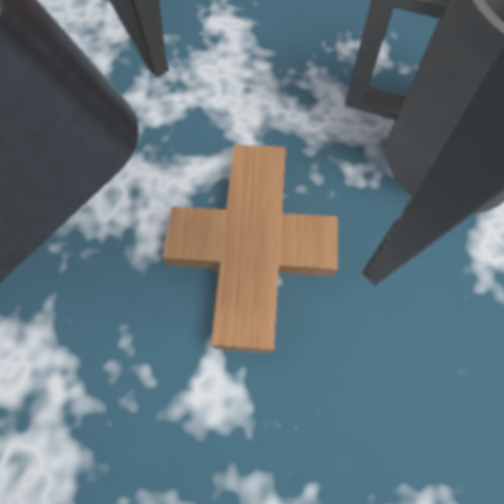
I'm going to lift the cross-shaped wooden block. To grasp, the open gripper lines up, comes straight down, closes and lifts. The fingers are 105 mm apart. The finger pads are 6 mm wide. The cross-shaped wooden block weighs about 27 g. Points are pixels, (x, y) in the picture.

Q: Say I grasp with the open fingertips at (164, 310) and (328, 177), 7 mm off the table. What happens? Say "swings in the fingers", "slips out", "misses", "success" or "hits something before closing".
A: success
